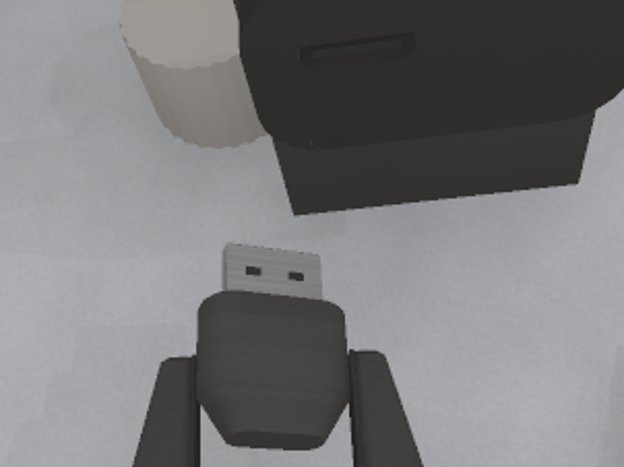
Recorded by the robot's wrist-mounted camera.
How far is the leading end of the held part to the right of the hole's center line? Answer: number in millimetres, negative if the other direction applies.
-13.0
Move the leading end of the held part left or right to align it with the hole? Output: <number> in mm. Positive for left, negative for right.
-13.0
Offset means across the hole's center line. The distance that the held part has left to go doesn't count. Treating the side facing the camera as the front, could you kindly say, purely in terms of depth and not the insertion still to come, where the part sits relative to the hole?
Behind it
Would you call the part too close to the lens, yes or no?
No
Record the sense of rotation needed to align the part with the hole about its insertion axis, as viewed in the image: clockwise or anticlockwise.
anticlockwise
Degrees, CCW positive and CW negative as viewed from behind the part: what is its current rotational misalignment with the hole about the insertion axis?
-26.9°
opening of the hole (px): (357, 53)
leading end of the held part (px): (269, 255)
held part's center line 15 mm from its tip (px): (272, 349)
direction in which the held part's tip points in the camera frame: [-0.04, -0.88, 0.47]
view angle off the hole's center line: 47.1 degrees
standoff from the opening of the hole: 11.9 mm
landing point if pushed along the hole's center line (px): (268, 187)
